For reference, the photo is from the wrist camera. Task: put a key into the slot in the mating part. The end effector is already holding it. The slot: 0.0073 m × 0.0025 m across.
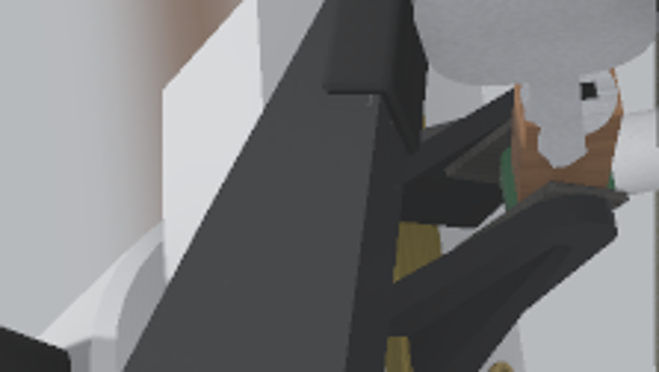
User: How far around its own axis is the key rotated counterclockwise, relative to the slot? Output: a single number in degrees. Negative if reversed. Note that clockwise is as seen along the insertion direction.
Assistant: -3
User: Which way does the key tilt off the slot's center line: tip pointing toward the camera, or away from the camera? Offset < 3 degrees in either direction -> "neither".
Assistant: neither
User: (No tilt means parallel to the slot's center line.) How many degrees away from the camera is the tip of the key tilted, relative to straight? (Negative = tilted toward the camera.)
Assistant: 2°
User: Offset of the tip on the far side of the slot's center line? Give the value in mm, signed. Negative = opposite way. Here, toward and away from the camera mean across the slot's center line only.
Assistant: -9.8
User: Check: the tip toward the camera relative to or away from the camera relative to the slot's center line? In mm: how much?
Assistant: Toward, 9.8 mm
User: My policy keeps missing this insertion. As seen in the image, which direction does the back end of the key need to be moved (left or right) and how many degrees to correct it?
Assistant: Right, 6 degrees
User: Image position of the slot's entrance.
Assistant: (569, 93)
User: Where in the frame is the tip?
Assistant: (560, 160)
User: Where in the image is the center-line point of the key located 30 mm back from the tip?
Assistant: (543, 44)
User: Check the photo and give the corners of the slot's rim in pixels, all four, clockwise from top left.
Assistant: (539, 88), (595, 81), (598, 98), (542, 105)
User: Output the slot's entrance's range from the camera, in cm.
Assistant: 15.8 cm
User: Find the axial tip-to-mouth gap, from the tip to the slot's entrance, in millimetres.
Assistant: 0.3 mm
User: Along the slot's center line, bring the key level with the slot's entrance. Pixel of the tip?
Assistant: (560, 161)
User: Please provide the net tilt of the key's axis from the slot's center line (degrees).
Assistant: 7 degrees
